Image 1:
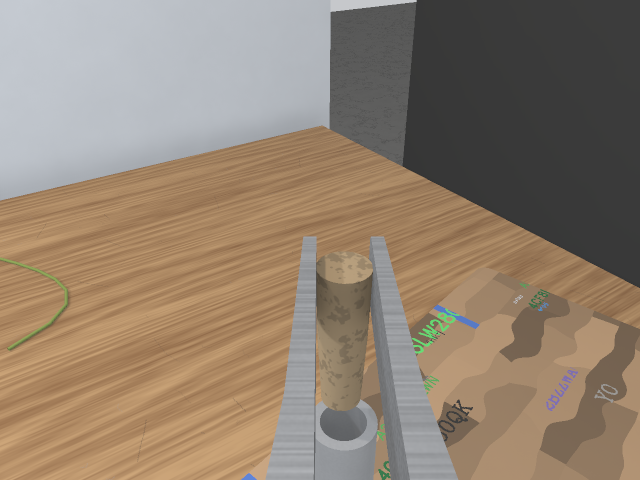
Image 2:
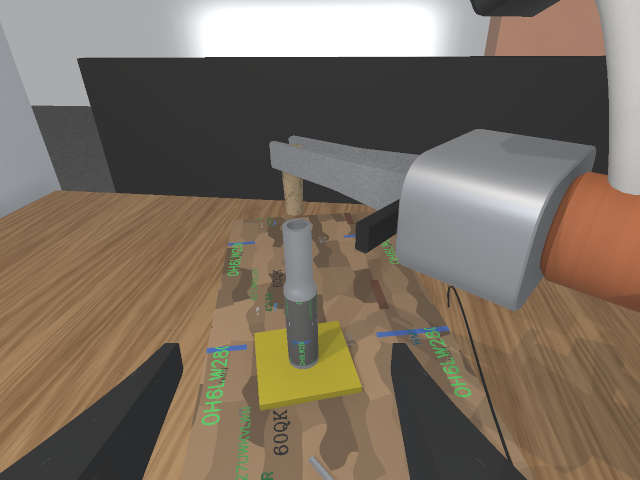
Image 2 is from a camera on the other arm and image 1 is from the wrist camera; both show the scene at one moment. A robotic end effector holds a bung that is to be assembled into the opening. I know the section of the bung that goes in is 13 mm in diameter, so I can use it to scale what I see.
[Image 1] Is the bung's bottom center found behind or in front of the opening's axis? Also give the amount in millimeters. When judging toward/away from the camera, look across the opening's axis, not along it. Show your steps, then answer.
Image 1: bottom at [340, 395], opening at [343, 421]
Image 2: bottom at [294, 211], opening at [296, 225]
Let g be the gap along the axis, d the offset away from image 1's camera, and s the offset to the right in image 1
s ≈ -0.9 mm
In image 1 it looks 6.8 mm out along the axis: 0.65 g + 0.76 d = 6.8
In image 2 it looks 8.9 mm out along the axis: 0.89 g + 0.34 d + 0.29 s = 8.9
Solving: g = 10.2 mm, d = 0.2 mm
Answer: Behind, 0.2 mm

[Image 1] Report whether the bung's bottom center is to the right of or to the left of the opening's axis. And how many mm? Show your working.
Bottom at [340, 395], opening at [343, 421]
Gap along the axis ≈ 10.2 mm
Pushed straight in, it lands at [340, 420]
Its miss has a component of 3.2 px to the left
Scale that way ≈ 3.45 px/mm
Offset = 3.2 / 3.45 = 0.9 mm
Answer: Left, 0.9 mm
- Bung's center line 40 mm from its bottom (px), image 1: [344, 279]
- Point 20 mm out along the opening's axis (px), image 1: [345, 371]
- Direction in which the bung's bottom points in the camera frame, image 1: [0.00, 0.85, 0.52]
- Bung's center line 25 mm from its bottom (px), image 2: [292, 176]
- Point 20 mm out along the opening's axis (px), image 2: [295, 197]
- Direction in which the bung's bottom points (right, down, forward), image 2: [0.01, 0.87, 0.49]
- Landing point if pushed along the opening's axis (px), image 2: [295, 225]
